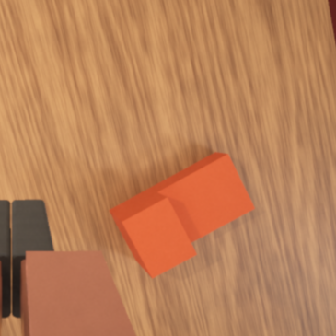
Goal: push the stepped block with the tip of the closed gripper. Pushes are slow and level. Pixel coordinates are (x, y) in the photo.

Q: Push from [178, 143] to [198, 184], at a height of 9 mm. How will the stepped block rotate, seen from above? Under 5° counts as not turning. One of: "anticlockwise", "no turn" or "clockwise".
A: clockwise
